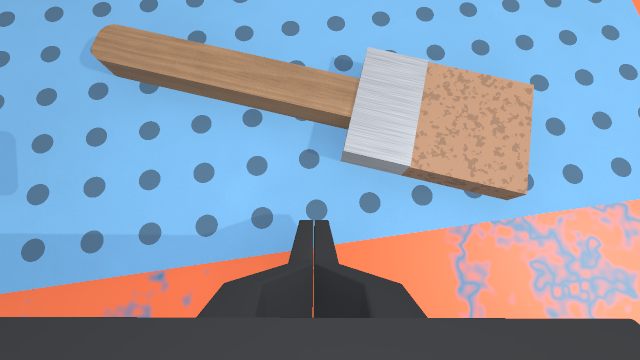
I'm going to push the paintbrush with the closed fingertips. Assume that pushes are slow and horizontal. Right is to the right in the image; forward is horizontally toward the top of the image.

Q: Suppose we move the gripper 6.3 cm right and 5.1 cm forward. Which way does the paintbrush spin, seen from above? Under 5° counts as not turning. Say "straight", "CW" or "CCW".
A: CCW
